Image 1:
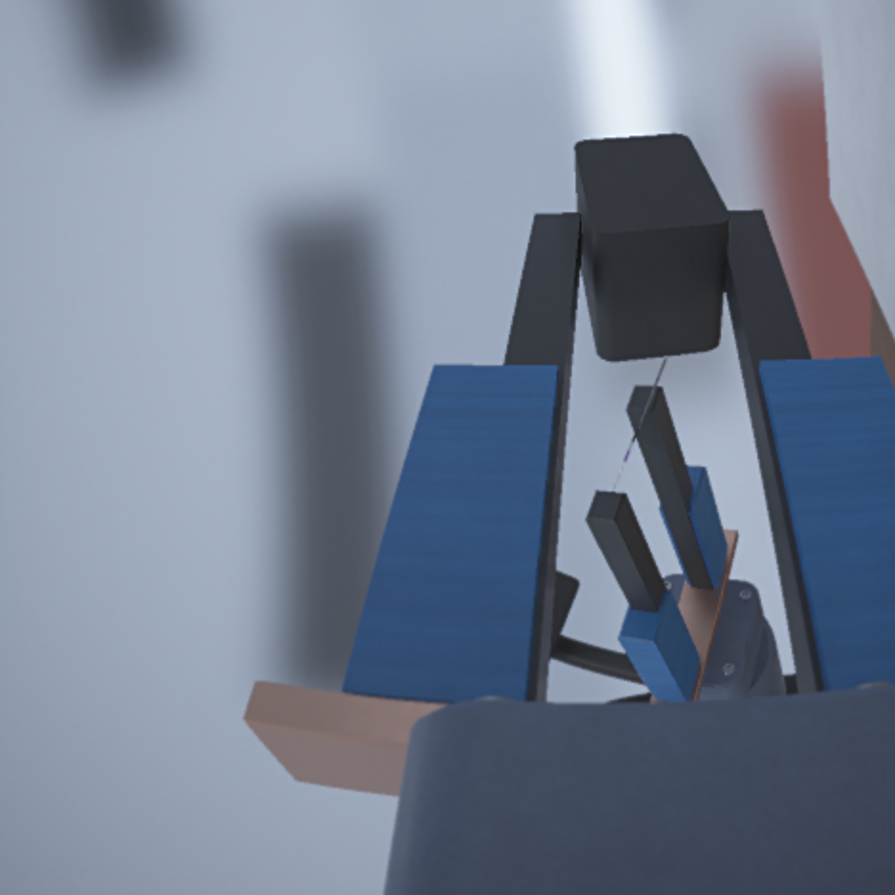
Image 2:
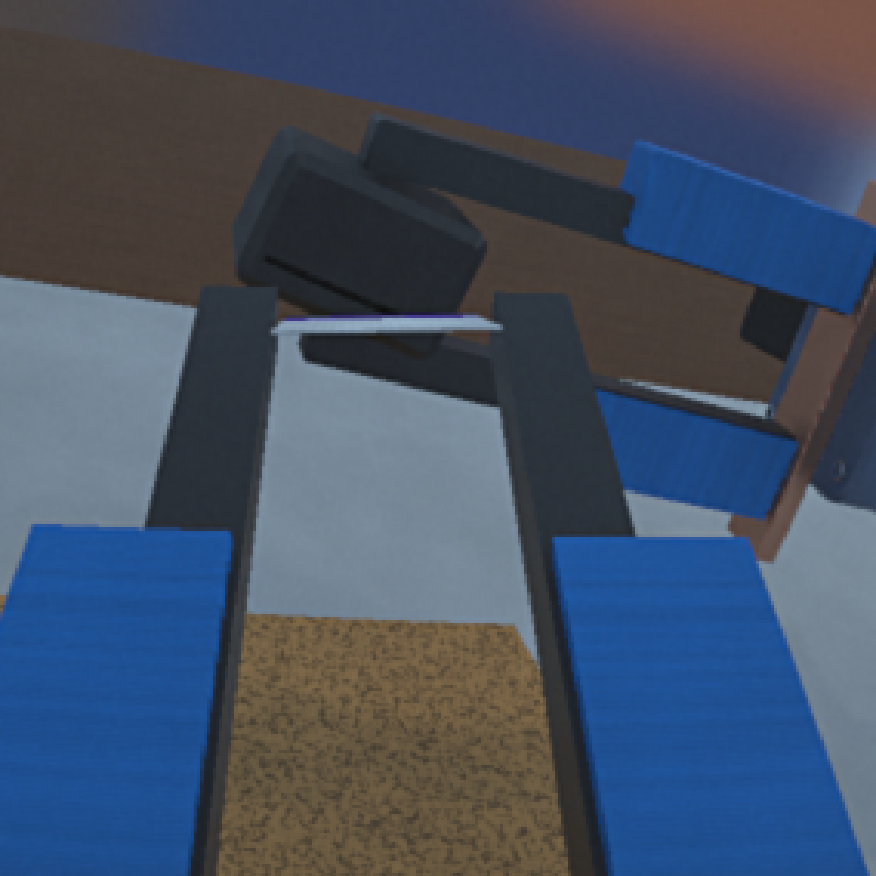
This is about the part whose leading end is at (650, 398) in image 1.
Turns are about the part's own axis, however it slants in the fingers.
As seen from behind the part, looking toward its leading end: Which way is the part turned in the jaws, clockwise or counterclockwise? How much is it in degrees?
2 degrees counterclockwise
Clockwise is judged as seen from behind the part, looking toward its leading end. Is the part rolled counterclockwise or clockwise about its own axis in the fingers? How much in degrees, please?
2 degrees counterclockwise
